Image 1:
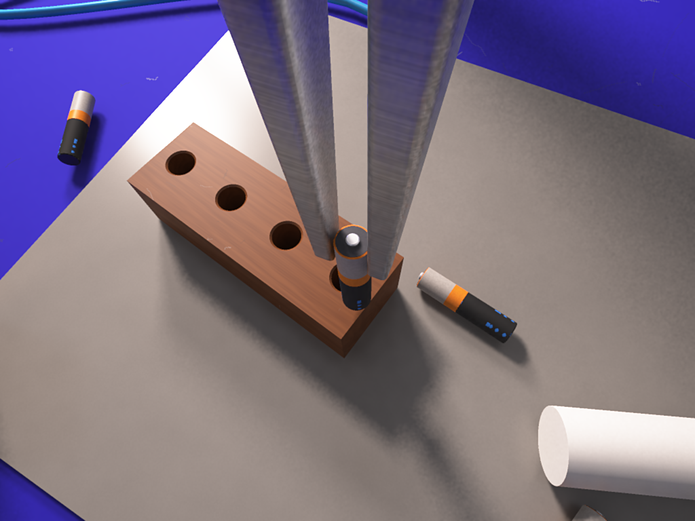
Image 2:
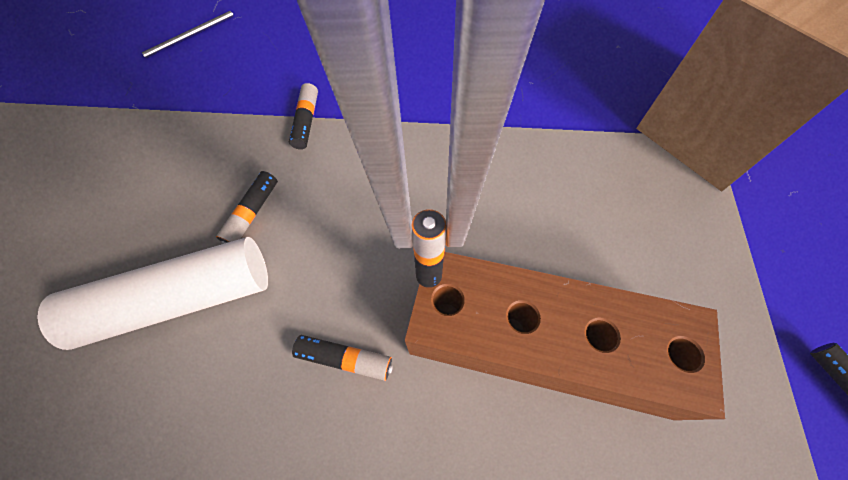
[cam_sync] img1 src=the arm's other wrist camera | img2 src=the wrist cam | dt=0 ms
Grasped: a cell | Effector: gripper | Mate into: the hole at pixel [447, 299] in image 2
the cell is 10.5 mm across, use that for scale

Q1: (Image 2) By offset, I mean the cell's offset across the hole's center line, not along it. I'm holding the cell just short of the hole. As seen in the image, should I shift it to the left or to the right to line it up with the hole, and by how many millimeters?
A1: To the right, 7.9 mm
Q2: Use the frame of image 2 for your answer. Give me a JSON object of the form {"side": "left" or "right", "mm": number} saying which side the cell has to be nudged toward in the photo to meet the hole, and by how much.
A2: {"side": "right", "mm": 7.9}
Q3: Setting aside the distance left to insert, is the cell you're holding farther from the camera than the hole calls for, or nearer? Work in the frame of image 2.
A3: Farther
